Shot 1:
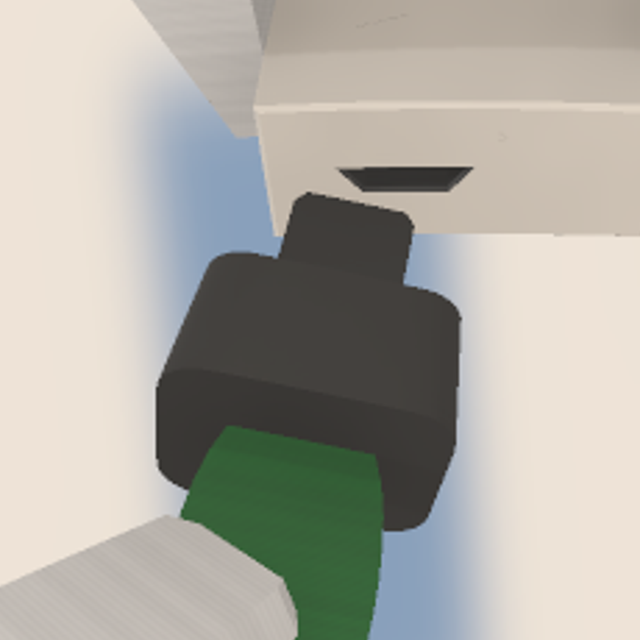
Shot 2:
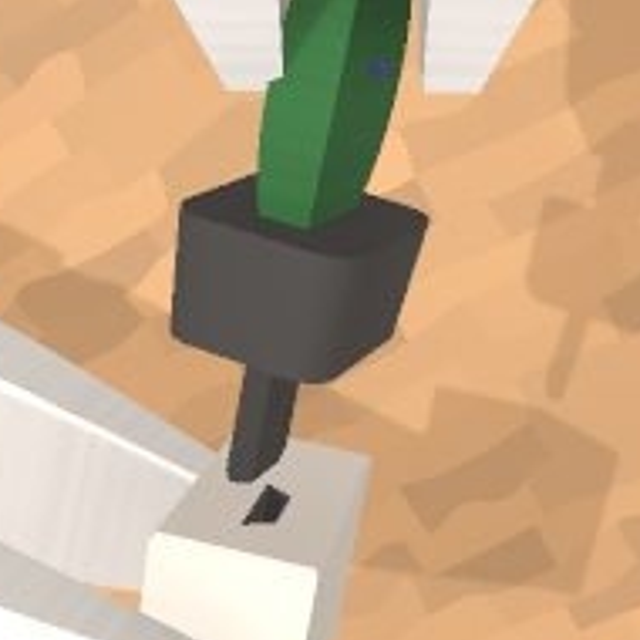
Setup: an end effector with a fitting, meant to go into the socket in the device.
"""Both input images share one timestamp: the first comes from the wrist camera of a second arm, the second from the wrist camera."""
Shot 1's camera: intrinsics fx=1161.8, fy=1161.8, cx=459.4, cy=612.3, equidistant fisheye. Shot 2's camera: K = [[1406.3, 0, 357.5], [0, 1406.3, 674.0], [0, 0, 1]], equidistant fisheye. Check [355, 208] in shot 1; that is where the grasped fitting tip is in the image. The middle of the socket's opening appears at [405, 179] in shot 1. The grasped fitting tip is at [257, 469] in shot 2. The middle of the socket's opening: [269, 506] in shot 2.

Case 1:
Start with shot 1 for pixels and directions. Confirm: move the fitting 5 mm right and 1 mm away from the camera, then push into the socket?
Not yet. Swing the fitting's tail end 6° right and 3° toward the camera, pivoting on its tip. Turn it 13° counterclockwise, as seen from its tail end. Then make that move, and slide it straight in.
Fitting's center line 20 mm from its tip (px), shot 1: [320, 356]
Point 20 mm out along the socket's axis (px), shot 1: [399, 312]
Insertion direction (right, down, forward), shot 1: [0.00, -0.89, 0.46]
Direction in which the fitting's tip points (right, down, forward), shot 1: [0.11, -0.89, 0.43]
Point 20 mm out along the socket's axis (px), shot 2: [298, 347]
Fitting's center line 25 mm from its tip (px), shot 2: [298, 266]
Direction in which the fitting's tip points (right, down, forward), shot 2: [-0.20, 0.80, 0.56]
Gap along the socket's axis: 6 mm
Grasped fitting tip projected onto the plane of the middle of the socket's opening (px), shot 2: [249, 518]
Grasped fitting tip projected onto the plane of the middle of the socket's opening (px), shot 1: [359, 170]
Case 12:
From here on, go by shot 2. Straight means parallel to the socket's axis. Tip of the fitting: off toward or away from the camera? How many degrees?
Away, 7°
